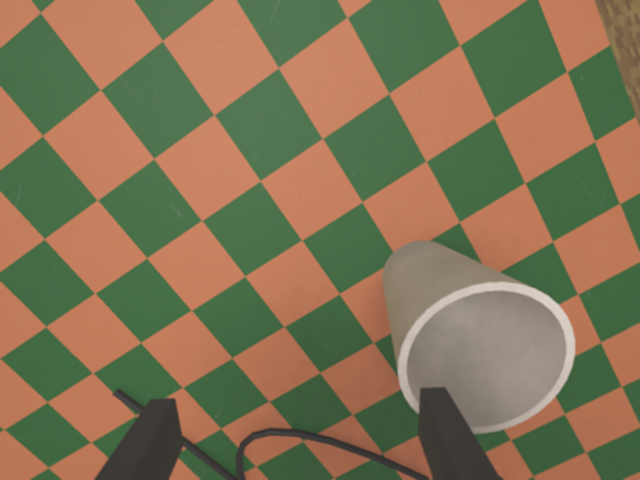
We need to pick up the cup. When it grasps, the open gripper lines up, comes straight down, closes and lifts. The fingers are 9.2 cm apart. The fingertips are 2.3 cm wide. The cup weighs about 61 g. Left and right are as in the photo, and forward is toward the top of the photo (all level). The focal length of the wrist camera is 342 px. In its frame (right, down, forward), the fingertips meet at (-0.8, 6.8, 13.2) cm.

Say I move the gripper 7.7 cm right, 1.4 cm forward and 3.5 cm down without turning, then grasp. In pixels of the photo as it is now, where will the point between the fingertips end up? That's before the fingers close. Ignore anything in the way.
(464, 333)

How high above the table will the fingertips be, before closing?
7.0 cm

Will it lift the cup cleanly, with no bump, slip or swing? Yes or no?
Yes

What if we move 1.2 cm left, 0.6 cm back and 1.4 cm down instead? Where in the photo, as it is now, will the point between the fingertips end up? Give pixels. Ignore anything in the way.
(273, 403)

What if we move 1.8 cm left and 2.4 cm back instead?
(256, 465)

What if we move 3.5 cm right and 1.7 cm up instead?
(399, 454)

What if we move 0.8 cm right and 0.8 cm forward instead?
(320, 400)
